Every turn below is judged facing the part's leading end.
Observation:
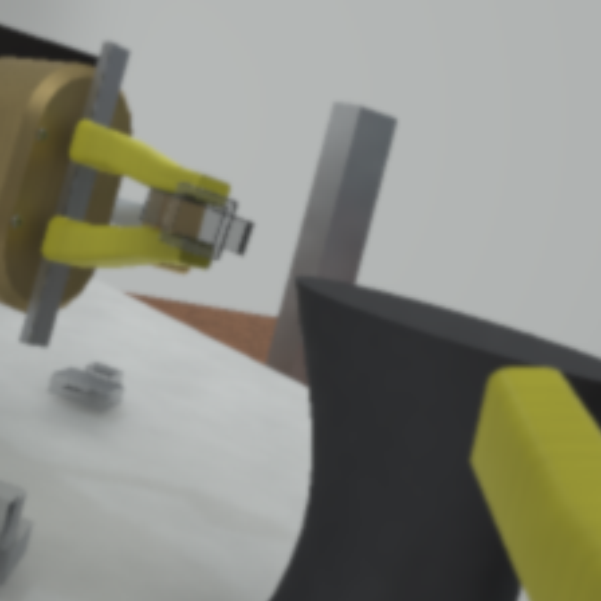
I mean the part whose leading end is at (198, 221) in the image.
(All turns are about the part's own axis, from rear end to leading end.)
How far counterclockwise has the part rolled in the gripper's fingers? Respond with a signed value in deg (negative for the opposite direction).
-4
